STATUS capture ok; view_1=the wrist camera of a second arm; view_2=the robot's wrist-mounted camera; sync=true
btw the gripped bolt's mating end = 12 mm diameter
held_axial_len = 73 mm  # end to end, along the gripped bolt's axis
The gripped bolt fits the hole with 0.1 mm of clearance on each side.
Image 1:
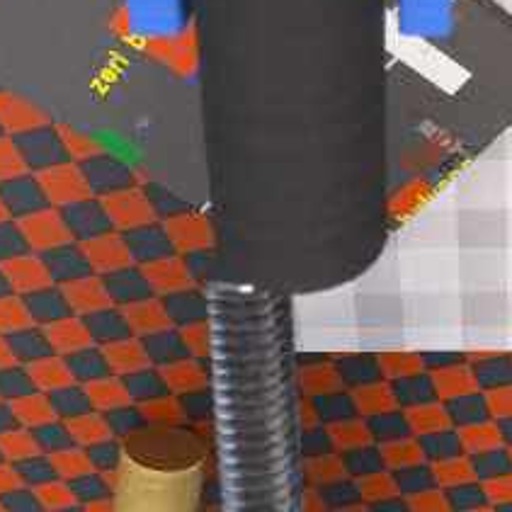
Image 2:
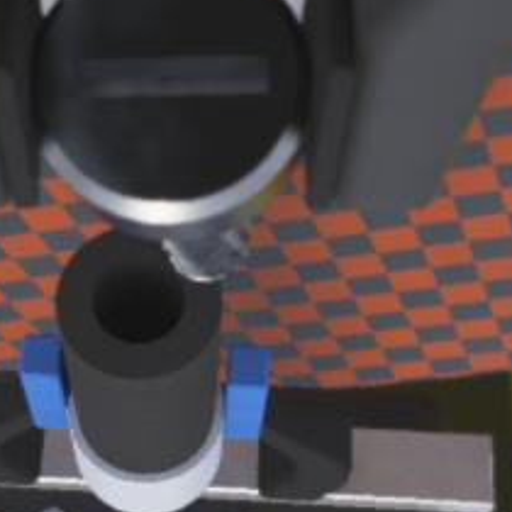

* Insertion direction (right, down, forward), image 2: [0.00, 0.44, 0.90]
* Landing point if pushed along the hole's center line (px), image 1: [242, 207]
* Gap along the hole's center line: 10 mm
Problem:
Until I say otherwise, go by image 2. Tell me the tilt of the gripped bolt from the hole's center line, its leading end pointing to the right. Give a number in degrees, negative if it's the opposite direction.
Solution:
3
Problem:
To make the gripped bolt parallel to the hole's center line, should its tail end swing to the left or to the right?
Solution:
Right
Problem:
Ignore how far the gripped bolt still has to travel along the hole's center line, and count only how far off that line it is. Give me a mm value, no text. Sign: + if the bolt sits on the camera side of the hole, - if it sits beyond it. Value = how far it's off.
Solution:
-5
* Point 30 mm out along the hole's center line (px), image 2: [131, 199]
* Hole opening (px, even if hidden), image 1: [301, 233]
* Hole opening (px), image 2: [138, 300]
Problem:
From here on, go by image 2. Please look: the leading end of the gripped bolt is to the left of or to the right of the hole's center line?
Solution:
Right
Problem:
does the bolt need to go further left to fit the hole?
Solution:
yes
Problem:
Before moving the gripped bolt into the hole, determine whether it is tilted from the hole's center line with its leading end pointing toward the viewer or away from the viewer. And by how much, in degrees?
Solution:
15° away
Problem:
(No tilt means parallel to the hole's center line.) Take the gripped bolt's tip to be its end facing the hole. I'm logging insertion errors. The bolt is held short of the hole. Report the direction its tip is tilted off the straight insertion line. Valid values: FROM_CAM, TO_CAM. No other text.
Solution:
FROM_CAM
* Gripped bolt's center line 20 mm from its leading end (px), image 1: [255, 402]
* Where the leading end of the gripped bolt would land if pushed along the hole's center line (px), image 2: [204, 266]
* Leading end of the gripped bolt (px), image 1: [247, 265]
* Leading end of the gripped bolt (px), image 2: [205, 236]
